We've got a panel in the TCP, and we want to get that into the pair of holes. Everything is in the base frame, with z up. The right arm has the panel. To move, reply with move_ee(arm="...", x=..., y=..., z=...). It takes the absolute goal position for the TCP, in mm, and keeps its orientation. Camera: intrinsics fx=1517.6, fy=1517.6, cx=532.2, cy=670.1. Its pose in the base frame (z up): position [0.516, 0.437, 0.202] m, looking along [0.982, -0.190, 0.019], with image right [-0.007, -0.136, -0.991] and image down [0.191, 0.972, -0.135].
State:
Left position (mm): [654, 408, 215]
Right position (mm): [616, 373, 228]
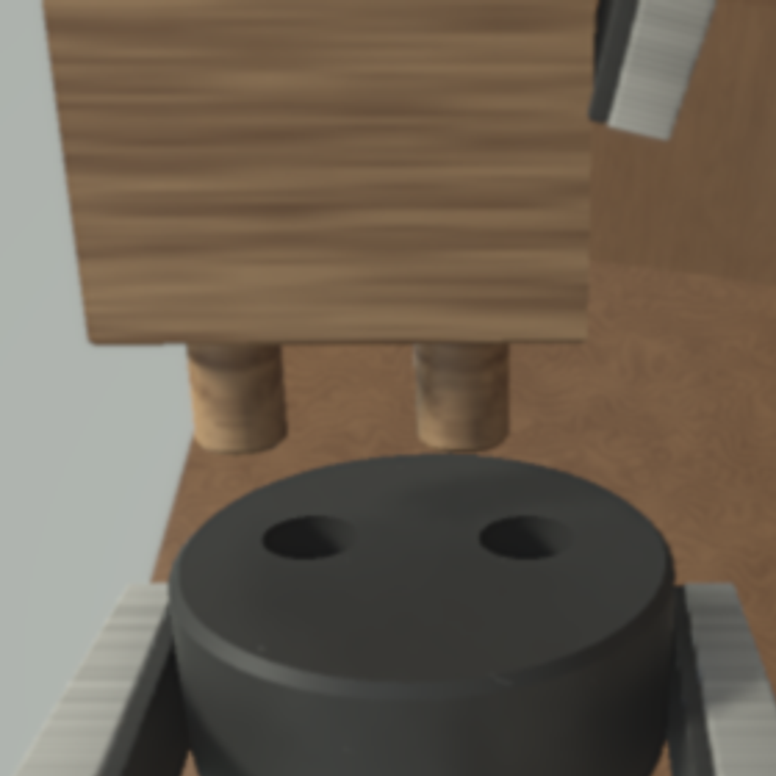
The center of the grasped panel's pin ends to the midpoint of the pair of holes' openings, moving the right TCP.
move_ee(arm="right", x=620, y=379, z=222)
